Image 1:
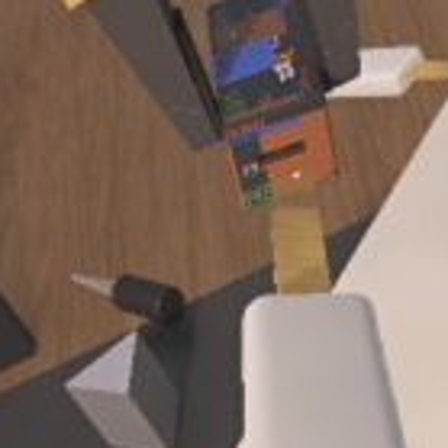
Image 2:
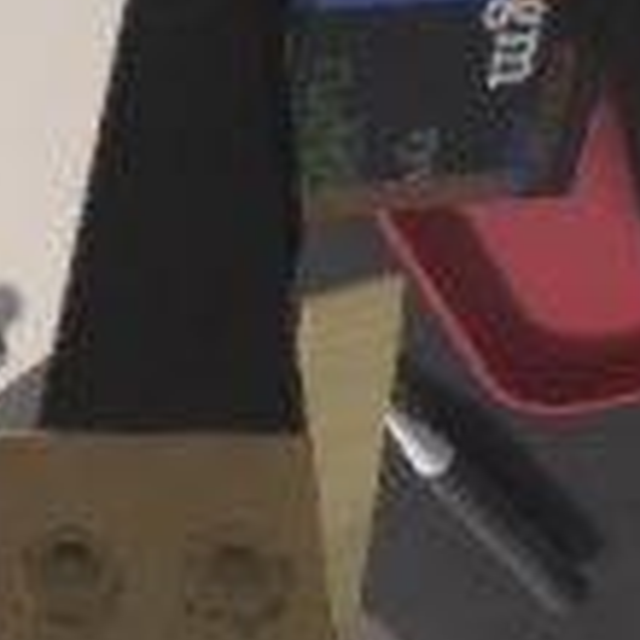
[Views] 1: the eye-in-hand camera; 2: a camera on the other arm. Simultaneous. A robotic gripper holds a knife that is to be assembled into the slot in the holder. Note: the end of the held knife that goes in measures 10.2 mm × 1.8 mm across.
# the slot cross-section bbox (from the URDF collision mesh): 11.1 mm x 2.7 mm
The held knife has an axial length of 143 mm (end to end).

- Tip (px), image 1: [293, 210]
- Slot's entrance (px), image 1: [282, 154]
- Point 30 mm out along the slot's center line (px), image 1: [295, 217]
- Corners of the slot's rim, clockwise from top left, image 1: [258, 157], [304, 141], [306, 152], [260, 167]
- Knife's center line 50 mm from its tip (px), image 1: [306, 310]
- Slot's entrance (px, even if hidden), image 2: [387, 121]
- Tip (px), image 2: [355, 287]
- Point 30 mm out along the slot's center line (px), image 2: [352, 347]
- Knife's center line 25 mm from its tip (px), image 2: [331, 474]
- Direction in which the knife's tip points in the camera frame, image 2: [0.00, -0.83, -0.55]
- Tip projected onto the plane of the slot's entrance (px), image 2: [382, 105]
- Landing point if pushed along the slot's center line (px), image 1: [283, 162]

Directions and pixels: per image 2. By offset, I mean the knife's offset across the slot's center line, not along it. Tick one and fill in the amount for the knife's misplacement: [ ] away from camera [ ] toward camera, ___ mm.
Away from camera, 2 mm

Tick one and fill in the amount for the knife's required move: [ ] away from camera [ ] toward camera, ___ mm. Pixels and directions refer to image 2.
Toward camera, 2 mm

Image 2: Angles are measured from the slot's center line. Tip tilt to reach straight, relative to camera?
7° toward the camera.

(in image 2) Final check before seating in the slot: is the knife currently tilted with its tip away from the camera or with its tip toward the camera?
It is tilted with its tip 7° away from the camera.

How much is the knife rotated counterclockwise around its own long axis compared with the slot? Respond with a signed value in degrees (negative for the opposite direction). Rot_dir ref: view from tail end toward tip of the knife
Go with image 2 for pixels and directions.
-16

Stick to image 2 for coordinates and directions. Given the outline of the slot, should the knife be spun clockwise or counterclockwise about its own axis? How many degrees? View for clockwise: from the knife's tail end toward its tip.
Counterclockwise, 16°

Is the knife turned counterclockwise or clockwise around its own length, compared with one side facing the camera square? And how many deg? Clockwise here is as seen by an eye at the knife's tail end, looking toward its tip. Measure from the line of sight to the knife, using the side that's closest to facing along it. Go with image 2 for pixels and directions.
Clockwise, 34°

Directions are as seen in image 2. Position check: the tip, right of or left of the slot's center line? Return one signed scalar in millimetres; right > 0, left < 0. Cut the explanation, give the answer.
-1

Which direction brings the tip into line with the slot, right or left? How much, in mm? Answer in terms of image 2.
Right, 1 mm
